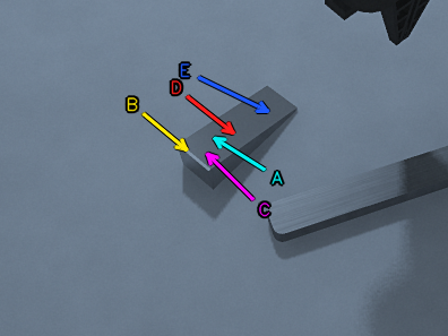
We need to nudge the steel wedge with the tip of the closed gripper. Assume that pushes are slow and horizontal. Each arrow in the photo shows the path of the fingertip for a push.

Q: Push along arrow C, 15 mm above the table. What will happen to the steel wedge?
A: It slides, and turns clockwise by about 20° (seen from above).
